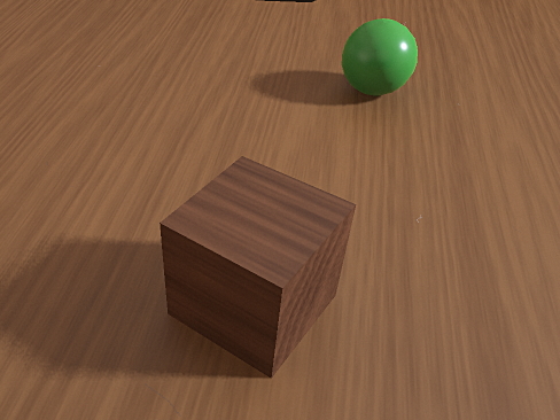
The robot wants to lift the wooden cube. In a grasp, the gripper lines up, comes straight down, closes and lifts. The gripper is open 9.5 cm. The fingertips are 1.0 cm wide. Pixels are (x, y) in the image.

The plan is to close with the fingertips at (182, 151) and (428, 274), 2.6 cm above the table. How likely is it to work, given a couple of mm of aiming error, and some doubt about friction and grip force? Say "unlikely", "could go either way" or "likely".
could go either way
